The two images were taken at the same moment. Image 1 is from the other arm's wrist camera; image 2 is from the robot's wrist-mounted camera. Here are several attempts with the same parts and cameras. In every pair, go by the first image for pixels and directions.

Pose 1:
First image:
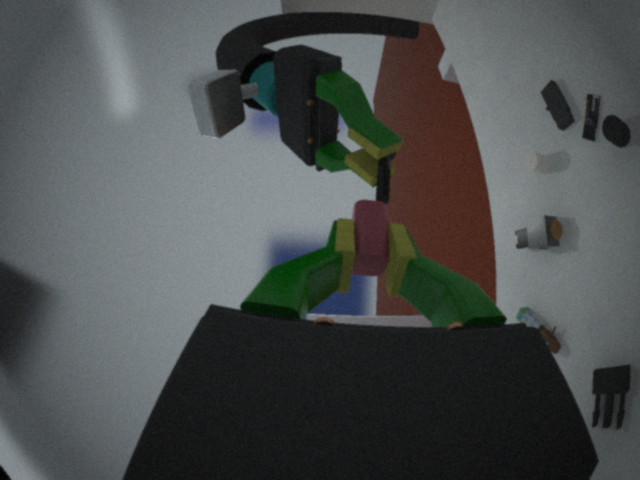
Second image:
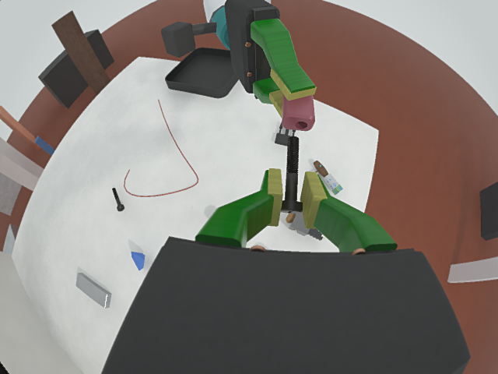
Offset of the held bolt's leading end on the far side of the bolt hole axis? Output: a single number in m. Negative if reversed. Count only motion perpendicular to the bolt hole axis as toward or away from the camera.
-0.0029

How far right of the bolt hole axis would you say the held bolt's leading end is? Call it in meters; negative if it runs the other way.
0.0073

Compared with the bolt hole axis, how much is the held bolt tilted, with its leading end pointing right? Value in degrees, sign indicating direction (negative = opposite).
-5

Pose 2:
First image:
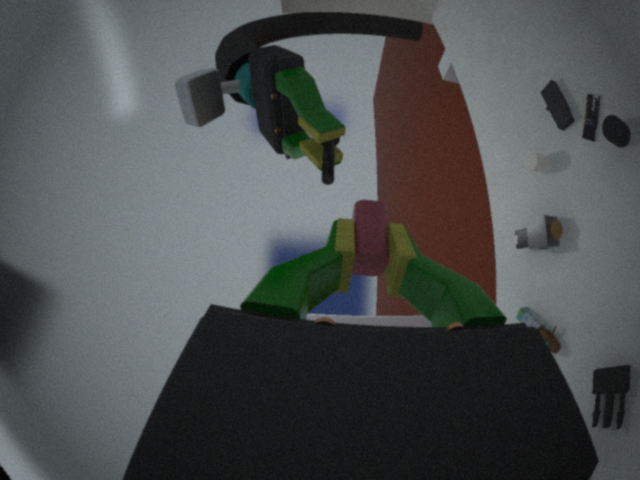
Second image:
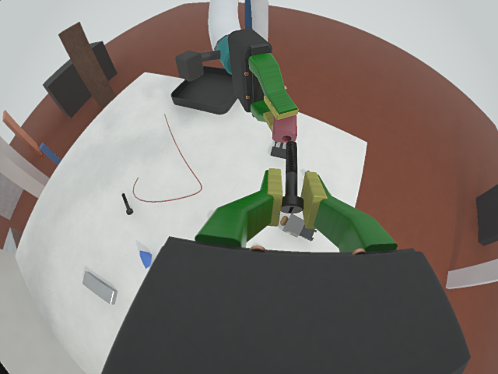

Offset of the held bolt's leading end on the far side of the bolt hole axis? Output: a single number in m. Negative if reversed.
-0.0008

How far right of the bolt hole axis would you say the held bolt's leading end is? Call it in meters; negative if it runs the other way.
-0.0245

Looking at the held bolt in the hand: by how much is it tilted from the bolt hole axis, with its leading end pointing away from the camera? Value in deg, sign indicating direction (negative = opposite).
0

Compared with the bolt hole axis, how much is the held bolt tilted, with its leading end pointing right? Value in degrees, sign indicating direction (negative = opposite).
4
